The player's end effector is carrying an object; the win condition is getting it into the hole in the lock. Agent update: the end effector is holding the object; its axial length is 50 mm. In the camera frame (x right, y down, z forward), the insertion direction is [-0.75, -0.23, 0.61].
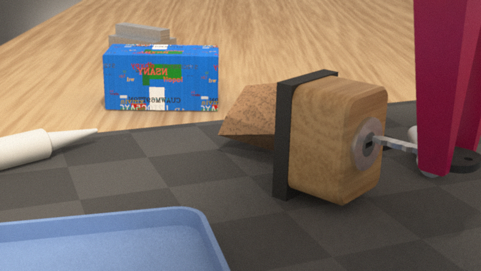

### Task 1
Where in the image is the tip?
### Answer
(373, 138)
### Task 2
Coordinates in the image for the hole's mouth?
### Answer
(368, 144)
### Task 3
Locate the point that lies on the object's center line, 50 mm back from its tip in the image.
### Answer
(478, 165)
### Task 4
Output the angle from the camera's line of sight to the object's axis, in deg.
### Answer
64°
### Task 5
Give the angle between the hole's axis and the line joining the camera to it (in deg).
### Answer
64°
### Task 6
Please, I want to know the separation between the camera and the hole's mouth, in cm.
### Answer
30.0 cm
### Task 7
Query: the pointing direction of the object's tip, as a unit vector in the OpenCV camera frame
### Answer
[-0.76, -0.23, 0.61]
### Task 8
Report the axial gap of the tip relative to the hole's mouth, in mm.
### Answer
1.4 mm
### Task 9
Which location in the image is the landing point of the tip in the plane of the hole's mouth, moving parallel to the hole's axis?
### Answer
(370, 137)
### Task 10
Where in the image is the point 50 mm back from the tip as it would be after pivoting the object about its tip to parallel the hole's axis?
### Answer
(477, 166)
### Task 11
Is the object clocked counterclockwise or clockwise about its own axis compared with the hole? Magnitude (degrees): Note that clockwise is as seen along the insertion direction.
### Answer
Hard to tell from this view: probably between 26° clockwise and 9° counterclockwise. A closer look or another angle would help.
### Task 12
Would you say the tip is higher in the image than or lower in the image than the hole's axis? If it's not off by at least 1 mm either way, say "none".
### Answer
Higher
